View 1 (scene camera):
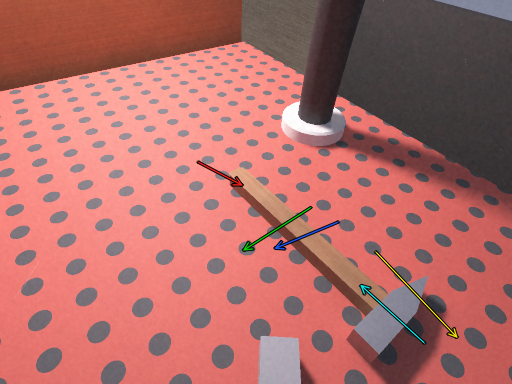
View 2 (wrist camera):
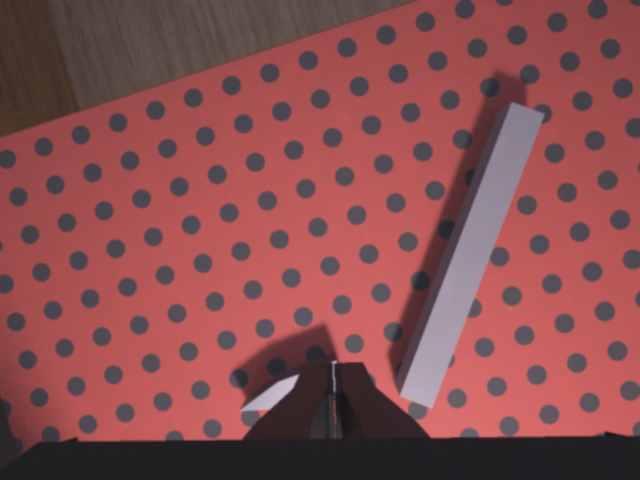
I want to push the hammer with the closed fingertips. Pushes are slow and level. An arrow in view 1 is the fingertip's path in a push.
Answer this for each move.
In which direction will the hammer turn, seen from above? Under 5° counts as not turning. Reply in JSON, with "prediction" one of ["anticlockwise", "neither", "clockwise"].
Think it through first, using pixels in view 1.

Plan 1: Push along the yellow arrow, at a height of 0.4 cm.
Center of mass: (373, 303)
Path: (375, 252) to (456, 336)
Looking along the push, its line passes 4.3 cm left of the center of mass.
Pushing on the left turns it clockwise.
Answer: {"prediction": "clockwise"}
